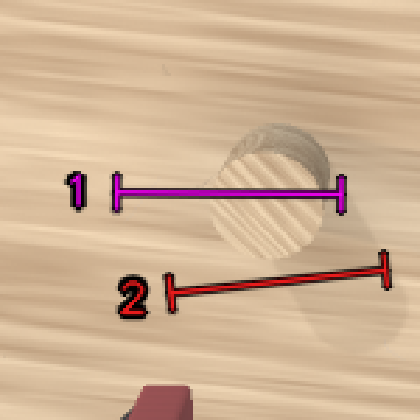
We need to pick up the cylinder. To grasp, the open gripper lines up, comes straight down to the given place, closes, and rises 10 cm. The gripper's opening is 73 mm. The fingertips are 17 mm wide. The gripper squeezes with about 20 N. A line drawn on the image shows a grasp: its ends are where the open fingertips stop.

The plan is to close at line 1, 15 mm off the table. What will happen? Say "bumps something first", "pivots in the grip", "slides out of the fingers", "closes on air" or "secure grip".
secure grip
